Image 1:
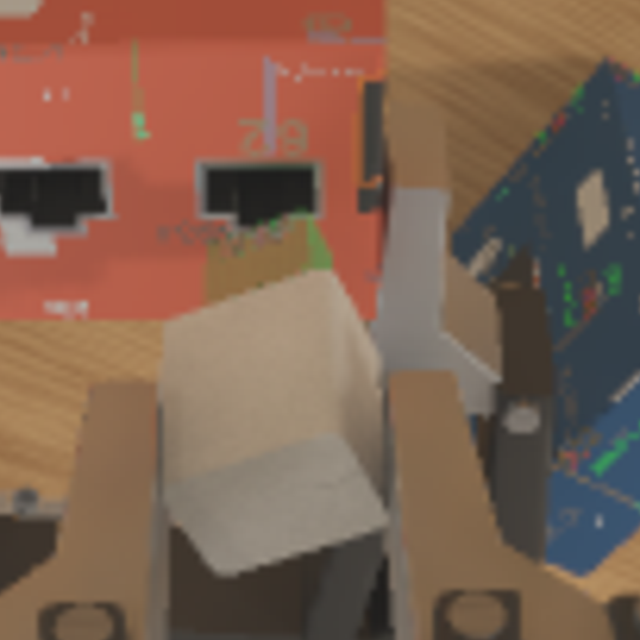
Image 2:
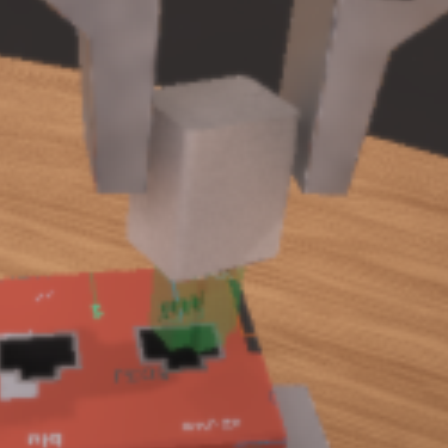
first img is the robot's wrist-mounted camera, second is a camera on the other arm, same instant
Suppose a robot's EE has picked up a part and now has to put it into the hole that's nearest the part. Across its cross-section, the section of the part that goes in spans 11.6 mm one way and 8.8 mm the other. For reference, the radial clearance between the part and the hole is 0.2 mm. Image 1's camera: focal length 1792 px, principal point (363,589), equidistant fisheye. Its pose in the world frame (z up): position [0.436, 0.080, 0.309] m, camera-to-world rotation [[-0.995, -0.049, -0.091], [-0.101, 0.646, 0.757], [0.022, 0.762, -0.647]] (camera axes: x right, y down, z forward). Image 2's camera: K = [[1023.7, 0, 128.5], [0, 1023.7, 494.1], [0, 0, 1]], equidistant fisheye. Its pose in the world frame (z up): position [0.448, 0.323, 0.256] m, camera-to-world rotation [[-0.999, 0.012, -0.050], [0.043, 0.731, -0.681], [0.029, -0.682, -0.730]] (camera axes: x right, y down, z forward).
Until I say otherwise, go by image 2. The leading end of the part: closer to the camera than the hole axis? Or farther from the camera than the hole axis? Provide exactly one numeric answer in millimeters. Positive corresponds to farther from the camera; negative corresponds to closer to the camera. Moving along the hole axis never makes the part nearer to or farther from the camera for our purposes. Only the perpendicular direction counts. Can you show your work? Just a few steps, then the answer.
Image 2: leading end at (191,329), hole at (179,342)
Image 1: leading end at (268,247), hole at (259,189)
Let g be the gap along the axis, d the offset away from image 2's camera, and s the offset to the right in image 2
s ≈ 1.7 mm
In image 2 it looks 2.2 mm out along the axis: 0.73 g + 0.69 d - 0.01 s = 2.2
In image 1 it looks 6.1 mm out along the axis: 0.67 g - 0.73 d + 0.12 s = 6.1
Solving: g = 5.7 mm, d = -2.8 mm
Final answer: -2.8
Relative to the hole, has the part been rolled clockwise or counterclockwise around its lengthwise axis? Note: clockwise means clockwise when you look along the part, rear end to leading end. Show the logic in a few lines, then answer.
Across its leading end, its midline runs from (159,339) to (223,320)
Matched to the hole, that would run from (154,330) to (228,328)
So it's rolled about 22° counterclockwise
Final answer: Counterclockwise
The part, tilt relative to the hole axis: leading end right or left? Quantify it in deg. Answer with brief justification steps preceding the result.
Leading end at (191,329)
30 mm back along its center line: (213,155)
If it were straight, that would be at (207,166)
The difference has a component of 5.3 px right
At about 7.45 px/mm, that's 5.3 / 7.45 = 0.7 mm
Its rear end leans asin(0.7 / 30) = 1° that way, so its leading end points left
Final answer: Left, 1 degree
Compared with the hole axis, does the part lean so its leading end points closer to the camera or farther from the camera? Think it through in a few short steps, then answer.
Leading end at (191,329)
30 mm back along its center line: (213,155)
If it were straight, that would be at (207,166)
The difference has a component of 12.5 px farther from the camera
At about 3.99 px/mm, that's 12.5 / 3.99 = 3.1 mm
Its rear end leans asin(3.1 / 30) = 6° that way, so its leading end points closer to the camera
Final answer: Closer
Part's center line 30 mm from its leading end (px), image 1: (274,444)
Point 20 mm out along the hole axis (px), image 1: (253,323)
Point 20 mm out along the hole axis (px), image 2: (187,243)
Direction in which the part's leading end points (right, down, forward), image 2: [-0.06, 0.69, 0.72]
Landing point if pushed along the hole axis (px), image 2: (189,356)
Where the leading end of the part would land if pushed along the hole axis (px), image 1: (269,211)
